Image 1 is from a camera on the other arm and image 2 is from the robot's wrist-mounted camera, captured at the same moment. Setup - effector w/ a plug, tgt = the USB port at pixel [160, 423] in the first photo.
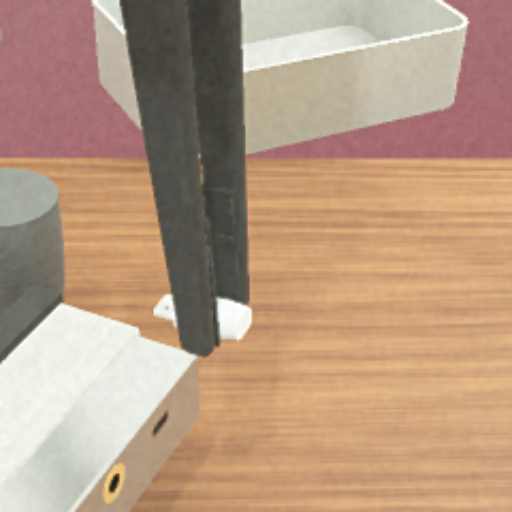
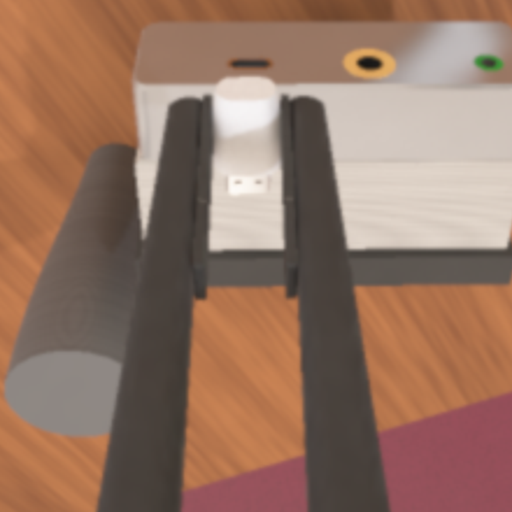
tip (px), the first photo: (159, 305)
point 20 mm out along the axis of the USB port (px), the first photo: (220, 444)
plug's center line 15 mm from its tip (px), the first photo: (210, 316)
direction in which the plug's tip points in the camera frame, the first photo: [-0.91, -0.26, 0.32]
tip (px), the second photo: (248, 189)
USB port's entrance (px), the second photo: (250, 63)
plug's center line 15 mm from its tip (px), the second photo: (246, 131)
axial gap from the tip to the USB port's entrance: 1.8 mm
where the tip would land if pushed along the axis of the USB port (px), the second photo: (248, 196)
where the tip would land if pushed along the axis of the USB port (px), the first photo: (154, 303)
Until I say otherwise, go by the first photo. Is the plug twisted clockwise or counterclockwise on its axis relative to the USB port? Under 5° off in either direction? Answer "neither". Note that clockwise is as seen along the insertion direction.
neither
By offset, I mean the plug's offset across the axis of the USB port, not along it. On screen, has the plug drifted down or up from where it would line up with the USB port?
Up
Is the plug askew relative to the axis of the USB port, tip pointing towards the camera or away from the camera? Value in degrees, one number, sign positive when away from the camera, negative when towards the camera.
3.3
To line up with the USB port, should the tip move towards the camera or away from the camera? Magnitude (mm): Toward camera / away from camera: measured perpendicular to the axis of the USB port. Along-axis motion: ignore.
30.7 mm away
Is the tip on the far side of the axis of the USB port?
no
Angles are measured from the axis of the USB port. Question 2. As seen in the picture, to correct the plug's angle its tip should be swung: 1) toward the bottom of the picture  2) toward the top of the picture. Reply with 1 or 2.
2
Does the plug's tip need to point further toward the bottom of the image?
No
